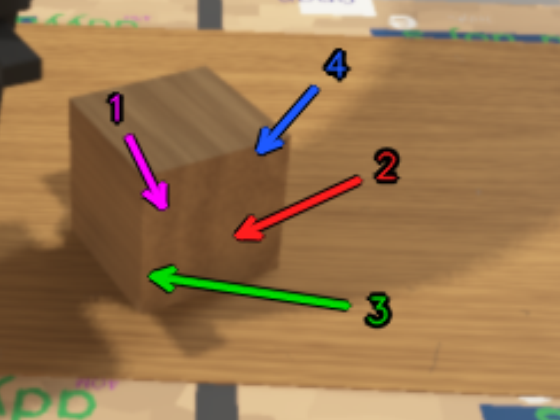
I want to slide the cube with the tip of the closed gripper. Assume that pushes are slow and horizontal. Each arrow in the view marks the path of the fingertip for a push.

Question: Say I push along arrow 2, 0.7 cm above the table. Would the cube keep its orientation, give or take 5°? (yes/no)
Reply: no
